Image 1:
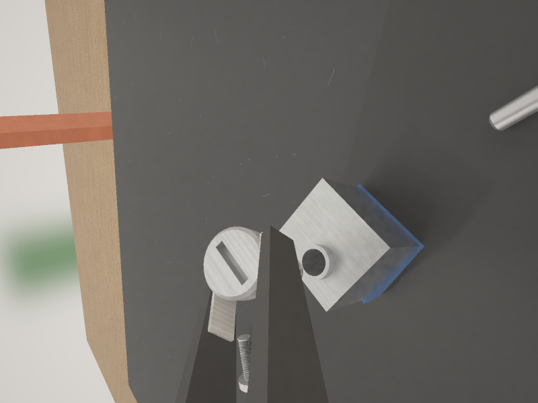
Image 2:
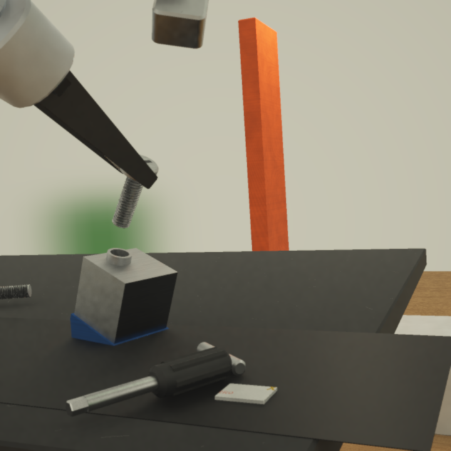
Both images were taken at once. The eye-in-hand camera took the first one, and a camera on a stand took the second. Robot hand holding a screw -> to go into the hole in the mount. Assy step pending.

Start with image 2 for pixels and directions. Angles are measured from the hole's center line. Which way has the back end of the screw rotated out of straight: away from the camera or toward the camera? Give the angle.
Toward the camera, 11°
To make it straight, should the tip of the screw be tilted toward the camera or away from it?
The tip should be tilted 11° toward the camera.
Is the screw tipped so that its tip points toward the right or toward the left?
Its tip points toward the left.
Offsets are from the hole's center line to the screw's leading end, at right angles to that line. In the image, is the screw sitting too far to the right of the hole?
No
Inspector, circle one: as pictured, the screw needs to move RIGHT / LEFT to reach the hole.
Right
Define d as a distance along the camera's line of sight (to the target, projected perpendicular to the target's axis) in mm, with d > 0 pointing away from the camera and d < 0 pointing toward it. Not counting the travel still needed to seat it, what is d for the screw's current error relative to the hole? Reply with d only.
-2.0
